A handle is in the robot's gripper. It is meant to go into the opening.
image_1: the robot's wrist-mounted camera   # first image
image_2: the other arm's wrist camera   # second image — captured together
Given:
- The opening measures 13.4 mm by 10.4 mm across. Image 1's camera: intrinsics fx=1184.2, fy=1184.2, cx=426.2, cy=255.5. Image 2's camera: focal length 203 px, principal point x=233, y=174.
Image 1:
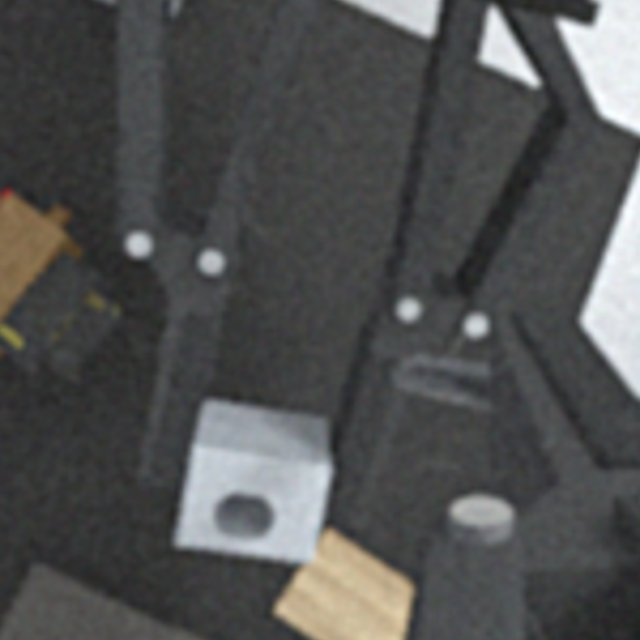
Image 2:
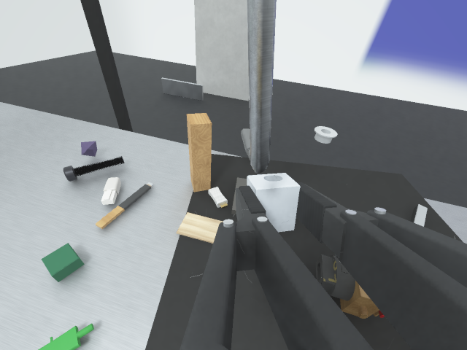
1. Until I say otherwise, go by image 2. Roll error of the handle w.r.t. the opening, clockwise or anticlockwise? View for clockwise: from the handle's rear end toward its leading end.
Anticlockwise
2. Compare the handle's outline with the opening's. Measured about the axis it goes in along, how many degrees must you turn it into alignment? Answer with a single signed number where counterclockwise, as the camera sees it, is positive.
-22 degrees
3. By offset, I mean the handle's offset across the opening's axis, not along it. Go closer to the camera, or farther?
Farther.
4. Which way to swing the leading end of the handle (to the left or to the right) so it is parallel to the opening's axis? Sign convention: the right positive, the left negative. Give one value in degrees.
-1
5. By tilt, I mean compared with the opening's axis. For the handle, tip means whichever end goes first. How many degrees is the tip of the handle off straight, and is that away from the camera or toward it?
15°, away from the camera
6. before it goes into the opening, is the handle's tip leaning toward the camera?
no
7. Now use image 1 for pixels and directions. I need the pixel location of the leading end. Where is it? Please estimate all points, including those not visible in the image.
x=408, y=371
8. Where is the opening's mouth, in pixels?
x=244, y=516
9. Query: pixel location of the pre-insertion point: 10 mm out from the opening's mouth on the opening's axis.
x=243, y=534
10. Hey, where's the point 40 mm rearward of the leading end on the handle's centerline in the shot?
x=472, y=384
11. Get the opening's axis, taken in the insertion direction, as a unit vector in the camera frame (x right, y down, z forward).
[-0.12, -0.16, 0.98]
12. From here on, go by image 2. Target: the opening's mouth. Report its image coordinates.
x=273, y=178
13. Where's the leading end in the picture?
x=260, y=170
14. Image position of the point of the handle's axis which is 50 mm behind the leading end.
x=261, y=31
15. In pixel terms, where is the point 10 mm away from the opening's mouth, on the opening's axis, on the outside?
x=274, y=164
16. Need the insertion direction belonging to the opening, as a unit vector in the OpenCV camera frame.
[0.00, 0.92, 0.38]
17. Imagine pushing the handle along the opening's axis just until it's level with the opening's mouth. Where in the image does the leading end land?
x=257, y=216
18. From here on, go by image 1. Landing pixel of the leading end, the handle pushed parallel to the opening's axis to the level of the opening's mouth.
x=396, y=342
